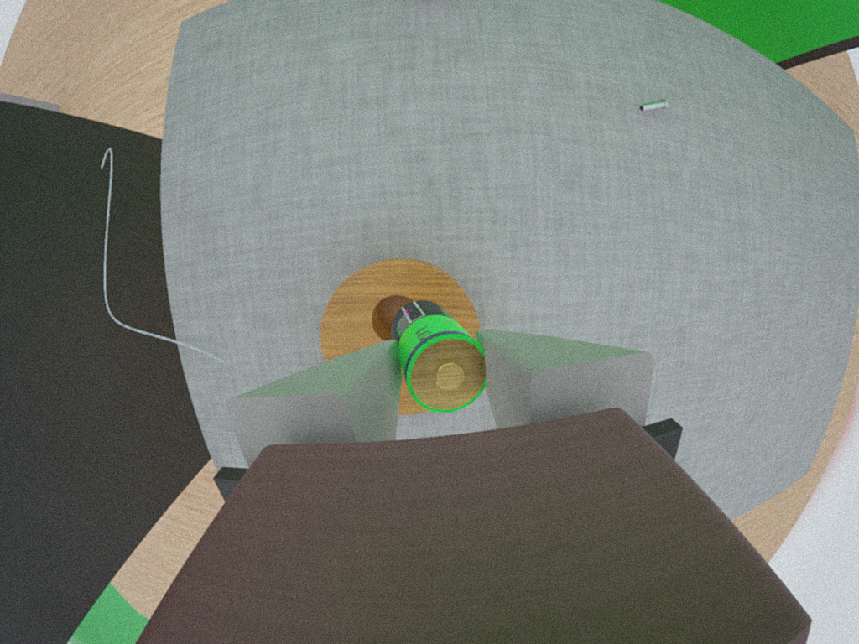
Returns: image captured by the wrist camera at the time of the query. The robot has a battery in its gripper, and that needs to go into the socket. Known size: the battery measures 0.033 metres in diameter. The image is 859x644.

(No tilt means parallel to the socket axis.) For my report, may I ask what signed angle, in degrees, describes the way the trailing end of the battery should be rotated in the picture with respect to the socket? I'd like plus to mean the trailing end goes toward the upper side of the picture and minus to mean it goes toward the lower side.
+1.9°
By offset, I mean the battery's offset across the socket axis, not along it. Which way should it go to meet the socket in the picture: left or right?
Left
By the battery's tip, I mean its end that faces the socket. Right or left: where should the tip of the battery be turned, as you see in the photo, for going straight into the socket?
right
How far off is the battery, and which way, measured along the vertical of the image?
3.6 mm toward the top
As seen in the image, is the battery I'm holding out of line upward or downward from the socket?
upward
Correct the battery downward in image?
Yes
